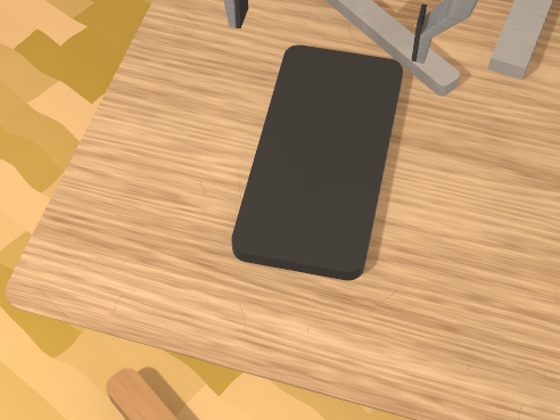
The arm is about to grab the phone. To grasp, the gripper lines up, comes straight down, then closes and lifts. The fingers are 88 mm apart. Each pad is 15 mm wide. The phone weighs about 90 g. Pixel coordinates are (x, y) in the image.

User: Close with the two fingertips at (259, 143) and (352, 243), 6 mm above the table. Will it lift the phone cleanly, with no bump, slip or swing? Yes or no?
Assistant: No
